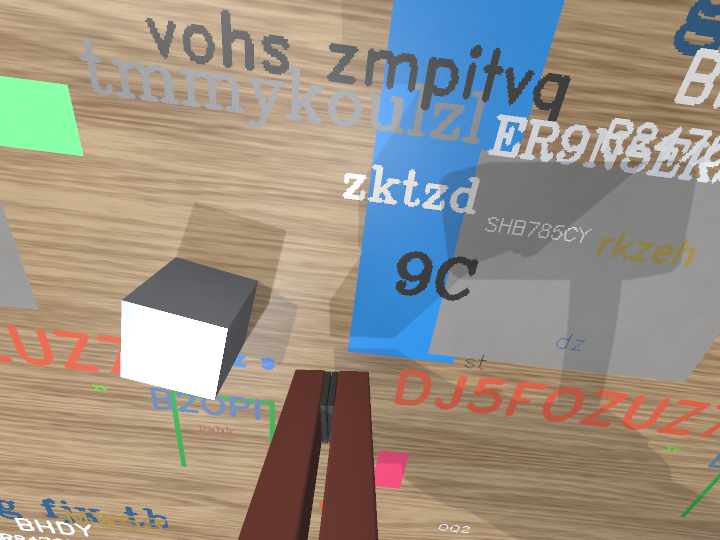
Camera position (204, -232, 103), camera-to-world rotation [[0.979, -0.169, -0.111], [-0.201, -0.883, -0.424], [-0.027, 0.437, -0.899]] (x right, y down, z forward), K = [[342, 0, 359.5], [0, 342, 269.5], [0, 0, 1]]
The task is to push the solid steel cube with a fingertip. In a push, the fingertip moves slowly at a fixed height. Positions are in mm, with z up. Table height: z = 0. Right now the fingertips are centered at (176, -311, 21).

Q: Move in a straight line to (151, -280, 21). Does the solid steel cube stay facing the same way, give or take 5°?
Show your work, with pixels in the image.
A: The push goes from (332, 388) to (223, 322).
In the image, it goes mostly left.
The center of mass is at (194, 325). Projected to the push's height, it's at (183, 338).
The push's line passes above the center of mass.
Pushing left, above the center of mass, turns it counterclockwise.
Answer: No.

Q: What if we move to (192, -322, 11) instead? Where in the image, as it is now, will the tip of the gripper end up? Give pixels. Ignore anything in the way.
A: (386, 385)

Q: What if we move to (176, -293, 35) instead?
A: (311, 380)

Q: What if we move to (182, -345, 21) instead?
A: (369, 456)

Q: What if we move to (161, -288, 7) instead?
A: (277, 315)

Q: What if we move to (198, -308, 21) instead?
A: (397, 372)
